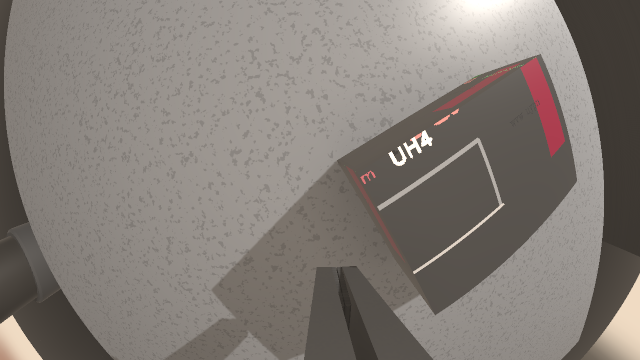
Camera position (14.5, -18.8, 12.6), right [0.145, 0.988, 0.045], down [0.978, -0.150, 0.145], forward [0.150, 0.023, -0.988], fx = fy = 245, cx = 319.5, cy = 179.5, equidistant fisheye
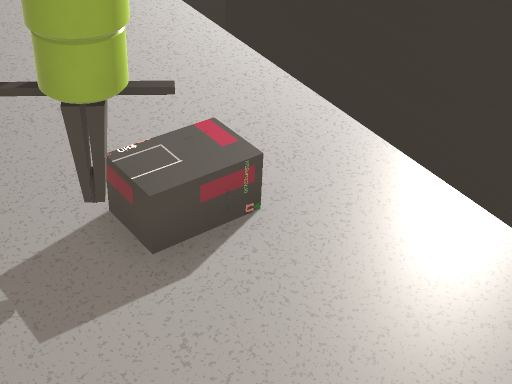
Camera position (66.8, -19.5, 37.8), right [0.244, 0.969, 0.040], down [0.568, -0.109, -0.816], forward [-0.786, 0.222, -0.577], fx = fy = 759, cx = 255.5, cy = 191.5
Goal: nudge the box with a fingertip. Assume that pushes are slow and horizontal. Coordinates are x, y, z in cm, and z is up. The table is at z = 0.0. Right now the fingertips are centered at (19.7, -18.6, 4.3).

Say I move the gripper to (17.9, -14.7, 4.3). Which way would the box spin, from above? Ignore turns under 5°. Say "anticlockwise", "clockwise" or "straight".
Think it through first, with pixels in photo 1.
The push goes from (335, 280) to (427, 219).
In photo 1, it goes mostly right.
The center of mass is at (470, 170). Projected to the push's height, it's at (491, 174).
The push's line passes through the center of mass.
Pushing right, through the center of mass, slides it with almost no turn.
Answer: straight

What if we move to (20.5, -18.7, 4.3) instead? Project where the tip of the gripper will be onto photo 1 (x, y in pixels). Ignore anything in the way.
(335, 295)
